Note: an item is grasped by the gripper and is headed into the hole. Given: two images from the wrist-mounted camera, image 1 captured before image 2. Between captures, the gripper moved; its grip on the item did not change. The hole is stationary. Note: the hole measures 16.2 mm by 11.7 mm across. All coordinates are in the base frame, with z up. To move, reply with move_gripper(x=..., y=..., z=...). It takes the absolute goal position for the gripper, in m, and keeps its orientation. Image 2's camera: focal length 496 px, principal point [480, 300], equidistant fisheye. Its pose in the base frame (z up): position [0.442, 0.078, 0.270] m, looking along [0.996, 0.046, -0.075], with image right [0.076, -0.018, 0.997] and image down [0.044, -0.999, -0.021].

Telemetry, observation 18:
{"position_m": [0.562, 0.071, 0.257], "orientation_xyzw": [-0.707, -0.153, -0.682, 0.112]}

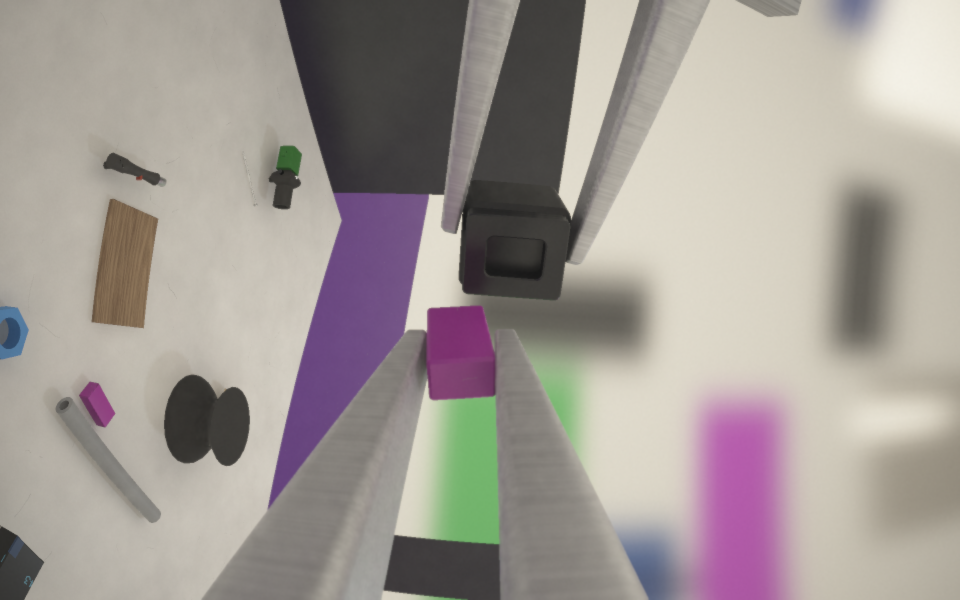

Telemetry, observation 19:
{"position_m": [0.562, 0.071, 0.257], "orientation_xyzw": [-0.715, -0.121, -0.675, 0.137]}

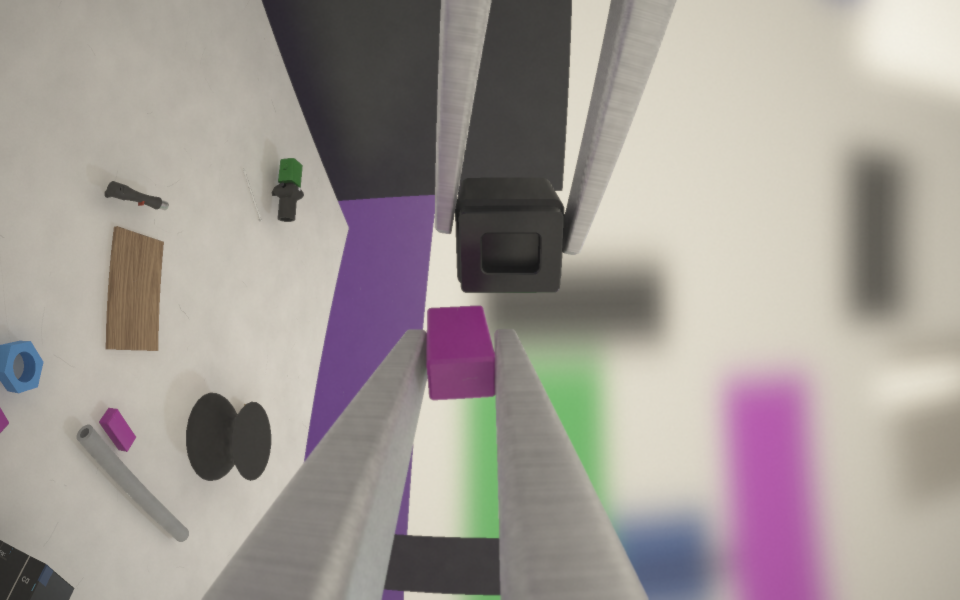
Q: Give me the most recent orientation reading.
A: [-0.715, -0.121, -0.675, 0.137]
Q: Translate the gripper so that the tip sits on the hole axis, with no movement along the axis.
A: move_gripper(x=0.556, y=0.083, z=0.273)
